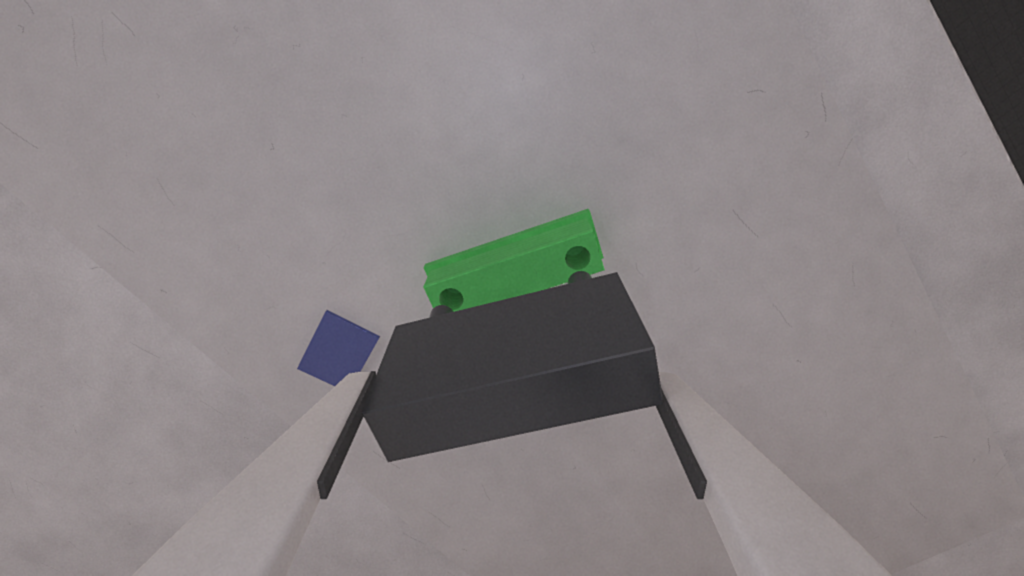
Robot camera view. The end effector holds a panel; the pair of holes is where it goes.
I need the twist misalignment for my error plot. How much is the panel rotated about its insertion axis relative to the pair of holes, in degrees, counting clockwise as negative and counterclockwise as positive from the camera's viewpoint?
-4°
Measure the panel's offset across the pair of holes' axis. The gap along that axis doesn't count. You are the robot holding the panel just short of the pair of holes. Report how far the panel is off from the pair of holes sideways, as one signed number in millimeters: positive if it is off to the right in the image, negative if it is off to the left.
-1 mm
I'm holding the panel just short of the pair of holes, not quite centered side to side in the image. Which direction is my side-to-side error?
Leftward.
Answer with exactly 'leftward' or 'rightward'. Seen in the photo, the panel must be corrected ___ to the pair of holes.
rightward
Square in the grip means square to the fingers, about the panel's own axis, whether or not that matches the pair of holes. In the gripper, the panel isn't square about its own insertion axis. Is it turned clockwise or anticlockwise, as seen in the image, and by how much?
anticlockwise, 15°
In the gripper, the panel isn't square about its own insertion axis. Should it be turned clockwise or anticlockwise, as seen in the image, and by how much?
clockwise, 15°
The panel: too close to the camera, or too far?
Too far
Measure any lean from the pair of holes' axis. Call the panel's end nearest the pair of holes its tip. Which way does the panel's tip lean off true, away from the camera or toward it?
Toward
